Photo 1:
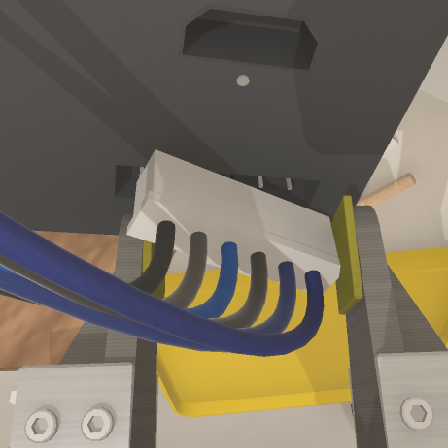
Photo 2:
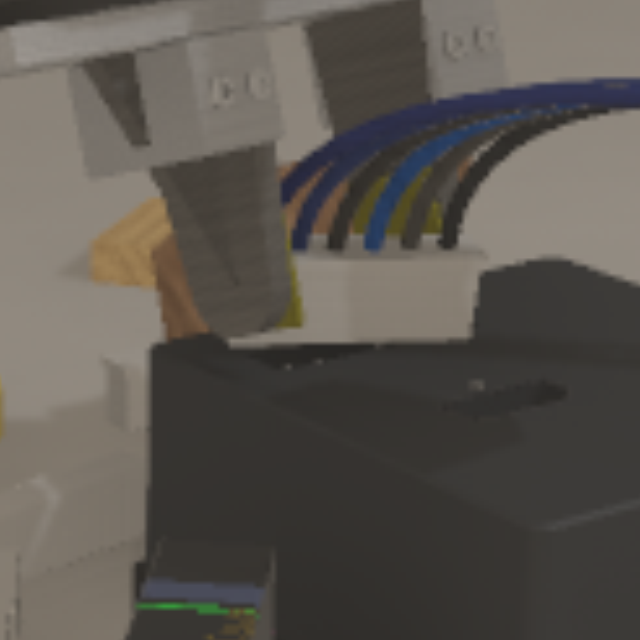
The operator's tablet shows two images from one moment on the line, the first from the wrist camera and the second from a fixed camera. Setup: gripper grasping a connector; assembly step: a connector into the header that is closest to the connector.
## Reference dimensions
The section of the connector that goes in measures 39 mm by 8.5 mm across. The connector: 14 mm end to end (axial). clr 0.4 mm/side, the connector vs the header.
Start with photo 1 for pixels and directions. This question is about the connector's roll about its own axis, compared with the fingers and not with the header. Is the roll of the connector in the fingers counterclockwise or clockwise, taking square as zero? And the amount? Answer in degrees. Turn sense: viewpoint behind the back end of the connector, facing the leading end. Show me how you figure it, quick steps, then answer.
Across its leading end, its midline runs from (145, 165) to (317, 229)
Square in the fingers, that would run from (138, 206) to (334, 192)
So it's rolled about 31° clockwise
So: 31° clockwise
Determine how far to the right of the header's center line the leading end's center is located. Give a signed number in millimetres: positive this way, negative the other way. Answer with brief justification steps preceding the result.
Leading end at (237, 199), header at (217, 189)
Gap along the axis ≈ 1.7 mm
Pushed straight in, it lands at (237, 192)
Its miss has a component of 19.0 px right
Scale that way ≈ 5.02 px/mm
Offset = 19.0 / 5.02 = 3.8 mm
So: 3.8
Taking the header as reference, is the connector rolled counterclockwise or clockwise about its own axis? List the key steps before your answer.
Across its leading end, its midline runs from (145, 165) to (317, 229)
Matched to the header, that would run from (137, 191) to (331, 206)
So it's rolled about 20° clockwise
So: Clockwise
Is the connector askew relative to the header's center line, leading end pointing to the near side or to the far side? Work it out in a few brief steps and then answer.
If it were straight, the connector would be seen about 50° from end-on
It's seen about 42° from end-on
Its back end leans 50 - 42 = 8° to the near side, so its leading end points to the far side
So: Far side
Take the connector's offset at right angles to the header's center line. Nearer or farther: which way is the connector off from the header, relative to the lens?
Farther
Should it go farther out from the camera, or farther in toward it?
Farther in toward the camera, 1.6 mm.
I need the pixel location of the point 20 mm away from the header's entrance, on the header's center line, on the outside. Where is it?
(222, 275)
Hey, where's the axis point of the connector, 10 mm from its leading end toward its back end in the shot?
(241, 235)
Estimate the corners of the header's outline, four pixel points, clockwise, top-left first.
(115, 164), (320, 180), (307, 210), (114, 197)
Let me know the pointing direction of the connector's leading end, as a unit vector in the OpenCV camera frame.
[-0.08, -0.66, 0.75]
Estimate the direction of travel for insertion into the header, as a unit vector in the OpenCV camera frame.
[-0.07, -0.75, 0.65]
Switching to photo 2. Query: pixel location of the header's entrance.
(364, 339)
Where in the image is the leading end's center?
(341, 332)
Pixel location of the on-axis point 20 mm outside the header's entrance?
(370, 216)
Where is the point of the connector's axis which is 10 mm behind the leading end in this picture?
(350, 273)
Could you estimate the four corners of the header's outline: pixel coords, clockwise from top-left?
(244, 354), (443, 309), (481, 324), (280, 371)
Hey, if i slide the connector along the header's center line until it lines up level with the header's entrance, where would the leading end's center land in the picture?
(341, 342)
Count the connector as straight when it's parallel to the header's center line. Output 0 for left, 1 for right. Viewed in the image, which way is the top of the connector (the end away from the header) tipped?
1
